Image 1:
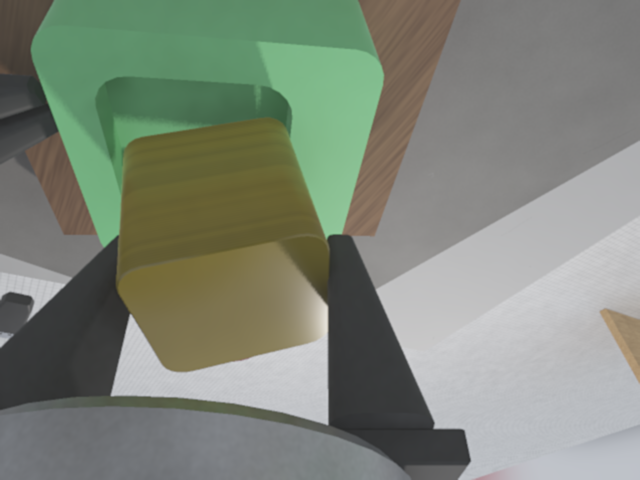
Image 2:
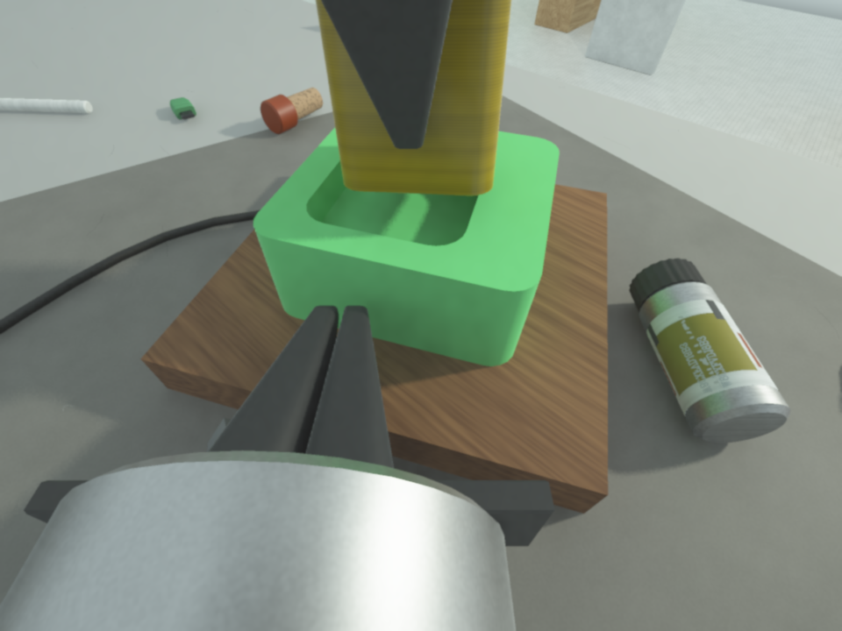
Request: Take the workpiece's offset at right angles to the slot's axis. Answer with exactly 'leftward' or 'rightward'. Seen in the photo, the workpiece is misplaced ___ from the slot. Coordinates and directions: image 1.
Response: rightward
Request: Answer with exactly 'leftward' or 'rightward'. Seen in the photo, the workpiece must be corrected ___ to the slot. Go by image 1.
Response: leftward
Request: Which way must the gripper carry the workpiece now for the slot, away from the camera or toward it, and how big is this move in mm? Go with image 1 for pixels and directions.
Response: Toward the camera, 5.8 mm.
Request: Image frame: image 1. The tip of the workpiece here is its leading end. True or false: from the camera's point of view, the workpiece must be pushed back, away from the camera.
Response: False
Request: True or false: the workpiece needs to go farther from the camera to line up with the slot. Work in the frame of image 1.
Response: False
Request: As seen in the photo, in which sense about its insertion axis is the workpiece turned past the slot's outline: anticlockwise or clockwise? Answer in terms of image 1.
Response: anticlockwise
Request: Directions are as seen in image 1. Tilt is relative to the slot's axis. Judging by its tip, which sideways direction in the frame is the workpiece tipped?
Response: Left
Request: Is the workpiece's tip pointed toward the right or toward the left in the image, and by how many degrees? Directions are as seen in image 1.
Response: Toward the left, 7°
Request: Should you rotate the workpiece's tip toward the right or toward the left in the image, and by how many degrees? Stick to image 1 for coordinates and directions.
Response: Toward the right, 7°
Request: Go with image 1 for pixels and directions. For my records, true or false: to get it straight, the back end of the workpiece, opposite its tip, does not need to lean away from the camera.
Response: False
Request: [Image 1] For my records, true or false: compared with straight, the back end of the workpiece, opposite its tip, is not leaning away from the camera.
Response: True
